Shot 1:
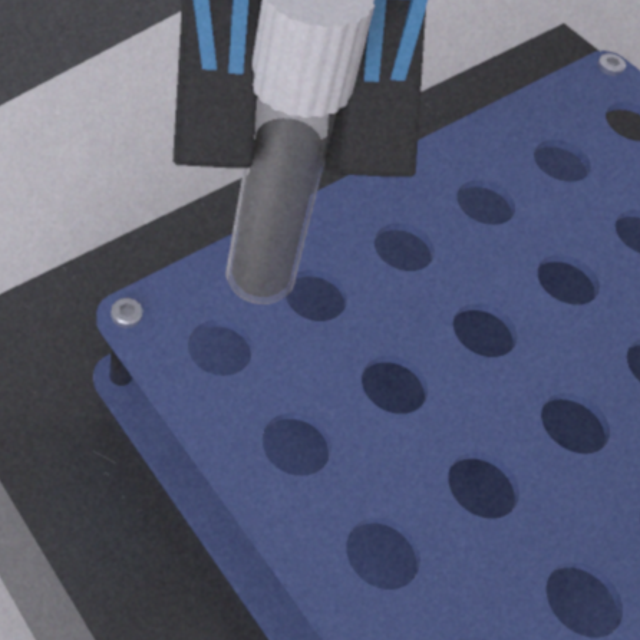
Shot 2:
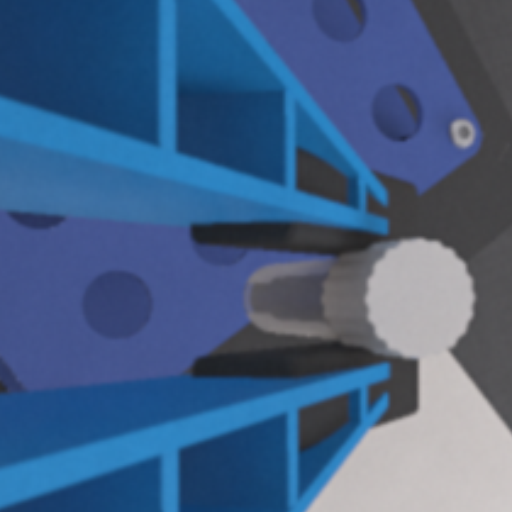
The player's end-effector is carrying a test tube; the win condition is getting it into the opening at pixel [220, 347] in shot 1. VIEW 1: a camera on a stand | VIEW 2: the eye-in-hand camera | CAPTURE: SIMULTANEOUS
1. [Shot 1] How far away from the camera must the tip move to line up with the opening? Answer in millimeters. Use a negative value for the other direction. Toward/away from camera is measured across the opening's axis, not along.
12.1
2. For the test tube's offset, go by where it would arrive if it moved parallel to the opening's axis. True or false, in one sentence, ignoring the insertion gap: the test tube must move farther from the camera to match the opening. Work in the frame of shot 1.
True, it must move farther from the camera.
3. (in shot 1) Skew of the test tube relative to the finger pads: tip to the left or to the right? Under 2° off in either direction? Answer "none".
none
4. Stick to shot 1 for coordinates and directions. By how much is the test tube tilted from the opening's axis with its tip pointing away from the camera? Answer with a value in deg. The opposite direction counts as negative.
-5
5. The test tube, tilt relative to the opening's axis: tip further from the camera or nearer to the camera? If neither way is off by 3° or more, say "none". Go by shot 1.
nearer
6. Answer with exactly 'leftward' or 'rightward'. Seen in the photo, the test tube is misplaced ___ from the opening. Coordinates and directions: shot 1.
rightward
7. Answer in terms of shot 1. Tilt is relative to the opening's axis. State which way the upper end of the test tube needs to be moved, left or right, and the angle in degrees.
Right, 2 degrees
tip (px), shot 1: (259, 280)
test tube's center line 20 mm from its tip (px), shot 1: (279, 186)
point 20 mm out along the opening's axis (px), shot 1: (233, 286)
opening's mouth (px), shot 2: (118, 304)
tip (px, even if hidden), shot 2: (274, 298)
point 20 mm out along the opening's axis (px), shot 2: (152, 304)
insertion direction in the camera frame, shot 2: [-0.55, 0.01, 0.83]
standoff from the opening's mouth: 39.9 mm
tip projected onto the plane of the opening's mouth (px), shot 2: (188, 299)
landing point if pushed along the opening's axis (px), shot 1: (227, 407)
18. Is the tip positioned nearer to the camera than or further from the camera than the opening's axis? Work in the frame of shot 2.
further
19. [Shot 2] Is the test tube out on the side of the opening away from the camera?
Yes
